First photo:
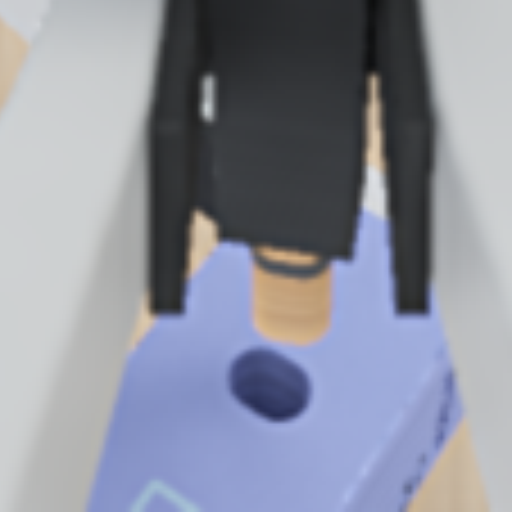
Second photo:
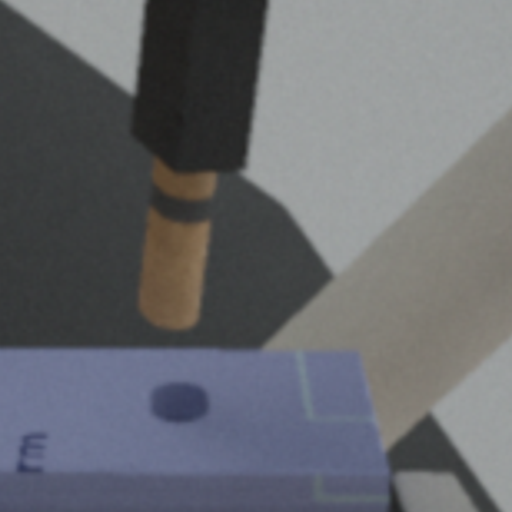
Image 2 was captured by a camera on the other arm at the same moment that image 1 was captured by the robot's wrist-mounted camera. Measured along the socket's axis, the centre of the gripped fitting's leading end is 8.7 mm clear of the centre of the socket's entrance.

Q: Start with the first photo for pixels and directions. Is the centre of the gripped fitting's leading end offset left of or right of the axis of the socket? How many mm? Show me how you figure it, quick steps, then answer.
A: Tip at [291, 316], socket at [269, 383]
Gap along the axis ≈ 8.7 mm
Pushed straight in, it lands at [287, 379]
Its miss has a component of 17.1 px right
Scale that way ≈ 12.14 px/mm
Offset = 17.1 / 12.14 = 1.4 mm
So: right, 1.4 mm
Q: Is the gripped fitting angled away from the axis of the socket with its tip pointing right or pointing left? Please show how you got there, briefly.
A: Tip at [291, 316]
30 mm back along its center line: [293, 100]
If it were straight, that would be at [309, 65]
The difference has a component of 13.4 px left
At about 14.05 px/mm, that's 13.4 / 14.05 = 1.0 mm
Its back end leans asin(1.0 / 30) = 2° that way, so its tip points right
So: right
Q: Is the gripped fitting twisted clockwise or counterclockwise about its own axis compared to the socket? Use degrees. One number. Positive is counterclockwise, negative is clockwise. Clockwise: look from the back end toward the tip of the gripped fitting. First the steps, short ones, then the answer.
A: Across its tip, its midline runs from [252, 309] to [330, 323]
Matched to the socket, that would run from [258, 295] to [324, 338]
So it's rolled about 24° counterclockwise
So: 24
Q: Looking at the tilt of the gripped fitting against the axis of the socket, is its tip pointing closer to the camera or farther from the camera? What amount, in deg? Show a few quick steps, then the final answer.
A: If it were straight, the gripped fitting would be seen about 33° from end-on
It's seen about 28° from end-on
Its back end leans 33 - 28 = 5° closer to the camera, so its tip points farther from the camera
So: farther, 5 degrees
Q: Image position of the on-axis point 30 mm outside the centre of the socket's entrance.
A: [284, 147]
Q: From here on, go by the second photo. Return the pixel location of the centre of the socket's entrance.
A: [178, 402]
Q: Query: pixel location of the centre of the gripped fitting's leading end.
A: [167, 313]
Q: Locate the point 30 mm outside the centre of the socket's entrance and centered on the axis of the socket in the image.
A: [181, 95]
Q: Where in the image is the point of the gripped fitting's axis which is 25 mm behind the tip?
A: [199, 50]
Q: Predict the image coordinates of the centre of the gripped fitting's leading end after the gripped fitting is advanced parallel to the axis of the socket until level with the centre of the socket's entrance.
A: [167, 396]
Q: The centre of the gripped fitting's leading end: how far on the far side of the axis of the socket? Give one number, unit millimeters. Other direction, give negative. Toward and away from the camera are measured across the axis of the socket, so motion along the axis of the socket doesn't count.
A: 1.0
